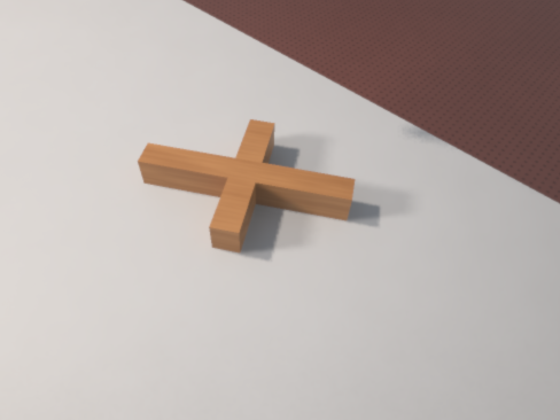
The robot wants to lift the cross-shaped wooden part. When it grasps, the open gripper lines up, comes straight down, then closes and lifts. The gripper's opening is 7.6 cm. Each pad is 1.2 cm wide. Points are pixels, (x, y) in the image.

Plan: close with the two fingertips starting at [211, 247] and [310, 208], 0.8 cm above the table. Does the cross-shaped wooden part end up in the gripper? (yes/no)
no
